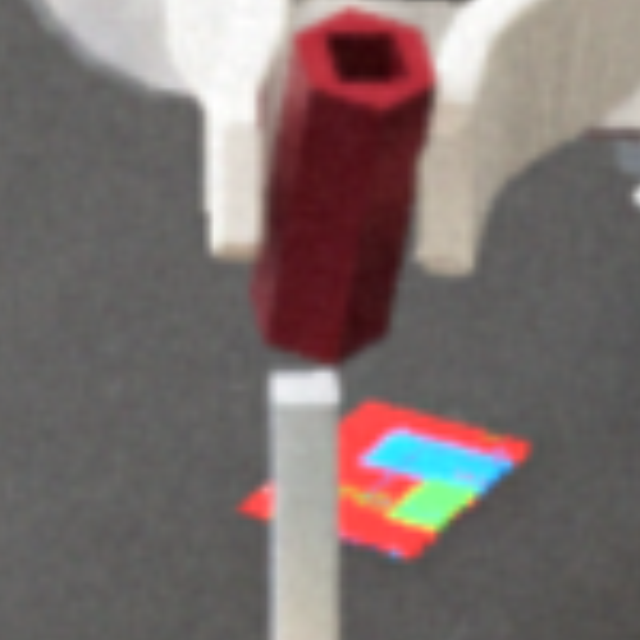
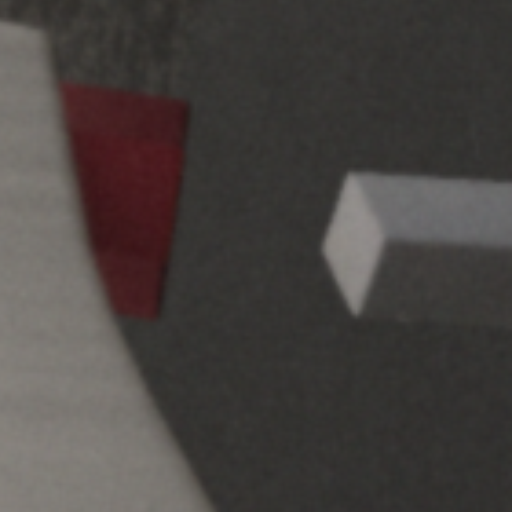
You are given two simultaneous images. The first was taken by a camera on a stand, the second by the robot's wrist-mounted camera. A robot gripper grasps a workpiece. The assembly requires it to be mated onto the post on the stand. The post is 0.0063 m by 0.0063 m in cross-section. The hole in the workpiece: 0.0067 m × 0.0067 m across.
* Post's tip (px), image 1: (305, 388)
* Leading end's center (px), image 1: (317, 317)
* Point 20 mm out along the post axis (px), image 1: (304, 203)
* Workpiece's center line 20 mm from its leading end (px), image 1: (345, 167)
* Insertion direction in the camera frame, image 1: [-0.07, 0.89, 0.46]
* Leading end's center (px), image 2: (176, 210)
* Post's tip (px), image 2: (352, 243)
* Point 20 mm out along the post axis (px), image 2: (17, 222)
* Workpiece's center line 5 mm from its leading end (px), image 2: (93, 196)
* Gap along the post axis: 9.5 mm
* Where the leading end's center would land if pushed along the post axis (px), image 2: (330, 220)
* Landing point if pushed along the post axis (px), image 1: (317, 403)
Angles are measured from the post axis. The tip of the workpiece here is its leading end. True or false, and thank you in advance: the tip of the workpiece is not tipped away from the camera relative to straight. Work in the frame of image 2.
True
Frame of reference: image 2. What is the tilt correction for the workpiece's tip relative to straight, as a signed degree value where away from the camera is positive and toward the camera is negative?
+18.9°
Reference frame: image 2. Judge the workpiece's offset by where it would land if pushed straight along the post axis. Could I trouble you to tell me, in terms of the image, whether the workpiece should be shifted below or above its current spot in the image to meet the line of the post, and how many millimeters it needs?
Below, 1.3 mm
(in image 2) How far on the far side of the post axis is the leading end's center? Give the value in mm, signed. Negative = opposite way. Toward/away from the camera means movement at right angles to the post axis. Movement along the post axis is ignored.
3.3
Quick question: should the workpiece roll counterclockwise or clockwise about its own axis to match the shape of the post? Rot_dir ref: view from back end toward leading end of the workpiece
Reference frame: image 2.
Clockwise
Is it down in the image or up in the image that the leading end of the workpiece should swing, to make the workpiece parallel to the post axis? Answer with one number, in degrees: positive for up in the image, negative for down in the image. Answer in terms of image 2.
6.8
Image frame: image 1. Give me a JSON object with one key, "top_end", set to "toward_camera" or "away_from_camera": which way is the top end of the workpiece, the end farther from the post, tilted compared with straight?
{"top_end": "toward_camera"}
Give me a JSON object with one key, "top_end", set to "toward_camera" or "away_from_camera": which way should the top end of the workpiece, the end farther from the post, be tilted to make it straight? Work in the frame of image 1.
{"top_end": "away_from_camera"}
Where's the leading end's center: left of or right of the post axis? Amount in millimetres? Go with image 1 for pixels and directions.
1.2 mm right
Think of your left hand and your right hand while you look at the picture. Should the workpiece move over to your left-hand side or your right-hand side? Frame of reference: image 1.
It should move over to the left-hand side.
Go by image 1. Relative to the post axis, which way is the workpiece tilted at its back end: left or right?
Right
